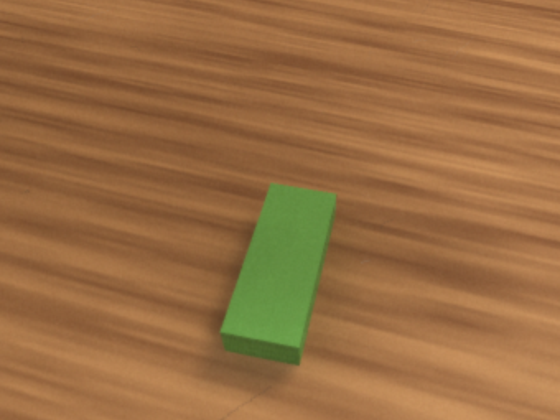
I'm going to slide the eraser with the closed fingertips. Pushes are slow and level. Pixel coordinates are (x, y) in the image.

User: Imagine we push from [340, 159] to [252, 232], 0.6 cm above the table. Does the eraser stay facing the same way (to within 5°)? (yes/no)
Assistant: no
